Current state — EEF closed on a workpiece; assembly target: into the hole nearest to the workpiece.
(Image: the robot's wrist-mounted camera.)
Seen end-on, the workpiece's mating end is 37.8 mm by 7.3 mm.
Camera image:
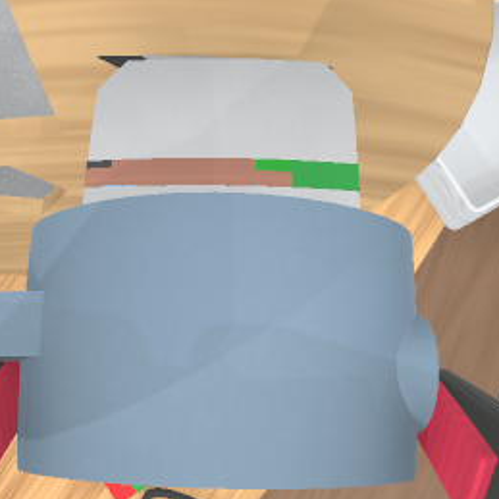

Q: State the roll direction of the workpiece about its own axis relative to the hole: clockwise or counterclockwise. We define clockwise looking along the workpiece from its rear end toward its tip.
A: counterclockwise

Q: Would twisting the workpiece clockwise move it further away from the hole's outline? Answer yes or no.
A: No

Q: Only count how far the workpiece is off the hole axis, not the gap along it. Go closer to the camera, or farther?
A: Farther.

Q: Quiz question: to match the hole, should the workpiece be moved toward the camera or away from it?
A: Away from it

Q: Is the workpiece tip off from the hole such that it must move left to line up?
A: yes

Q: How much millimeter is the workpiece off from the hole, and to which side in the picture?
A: 1.7 mm to the right
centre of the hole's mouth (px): [214, 70]
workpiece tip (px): [225, 69]
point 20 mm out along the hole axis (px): [210, 174]
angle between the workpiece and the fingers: 60°
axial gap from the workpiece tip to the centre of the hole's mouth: 2.3 mm
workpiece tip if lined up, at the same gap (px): [214, 81]
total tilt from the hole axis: 0°
